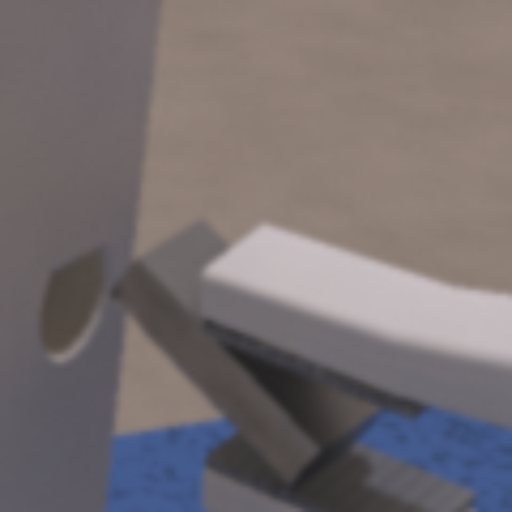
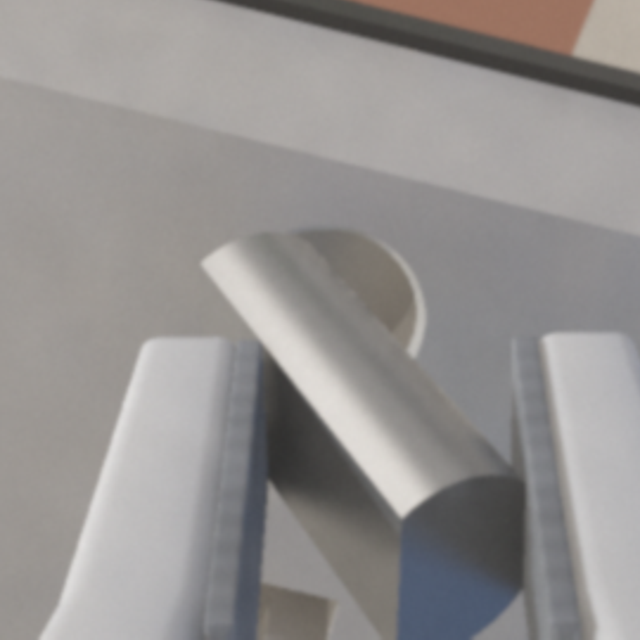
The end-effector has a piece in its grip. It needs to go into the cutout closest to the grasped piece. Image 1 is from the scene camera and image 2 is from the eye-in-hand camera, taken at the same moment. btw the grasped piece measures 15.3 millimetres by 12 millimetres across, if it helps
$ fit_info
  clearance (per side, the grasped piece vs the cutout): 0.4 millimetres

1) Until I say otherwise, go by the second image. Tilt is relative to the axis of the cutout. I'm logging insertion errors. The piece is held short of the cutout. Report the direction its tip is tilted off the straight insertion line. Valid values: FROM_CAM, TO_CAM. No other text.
TO_CAM

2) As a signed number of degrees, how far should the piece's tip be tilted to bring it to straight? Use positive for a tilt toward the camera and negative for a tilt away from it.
-6°

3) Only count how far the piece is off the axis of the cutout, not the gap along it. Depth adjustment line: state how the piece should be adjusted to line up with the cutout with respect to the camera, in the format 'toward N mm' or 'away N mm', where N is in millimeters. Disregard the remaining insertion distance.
away 3.9 mm
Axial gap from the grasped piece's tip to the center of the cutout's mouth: 9.1 mm
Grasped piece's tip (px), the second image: (248, 312)
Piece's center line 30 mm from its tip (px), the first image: (322, 430)
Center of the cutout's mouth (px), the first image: (75, 296)
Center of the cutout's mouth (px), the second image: (326, 316)
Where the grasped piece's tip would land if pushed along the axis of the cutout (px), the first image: (93, 238)
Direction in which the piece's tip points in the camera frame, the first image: [-0.60, -0.70, 0.38]
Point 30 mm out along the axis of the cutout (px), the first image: (288, 361)

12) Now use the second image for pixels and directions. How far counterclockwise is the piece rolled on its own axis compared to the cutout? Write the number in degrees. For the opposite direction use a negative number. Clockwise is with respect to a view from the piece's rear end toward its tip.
+15

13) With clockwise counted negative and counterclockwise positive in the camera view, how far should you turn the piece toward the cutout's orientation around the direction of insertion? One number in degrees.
-15°
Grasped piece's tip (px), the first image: (156, 256)
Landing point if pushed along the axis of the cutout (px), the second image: (257, 266)

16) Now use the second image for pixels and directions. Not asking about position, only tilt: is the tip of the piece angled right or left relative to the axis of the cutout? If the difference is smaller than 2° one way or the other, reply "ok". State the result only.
Left
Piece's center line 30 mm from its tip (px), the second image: (432, 542)

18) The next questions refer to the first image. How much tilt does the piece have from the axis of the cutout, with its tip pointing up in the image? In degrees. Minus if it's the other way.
+30
